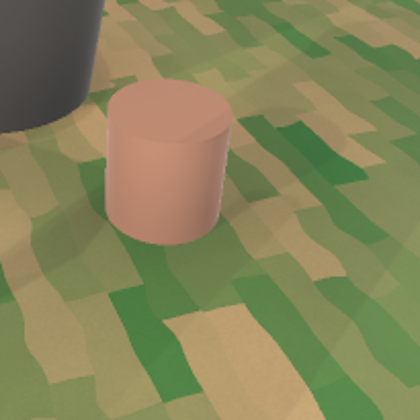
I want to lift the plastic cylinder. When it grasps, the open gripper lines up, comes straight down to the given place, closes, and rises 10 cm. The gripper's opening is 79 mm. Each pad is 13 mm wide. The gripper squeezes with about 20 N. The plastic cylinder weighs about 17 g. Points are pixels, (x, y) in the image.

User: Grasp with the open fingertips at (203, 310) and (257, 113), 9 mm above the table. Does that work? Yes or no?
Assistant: No
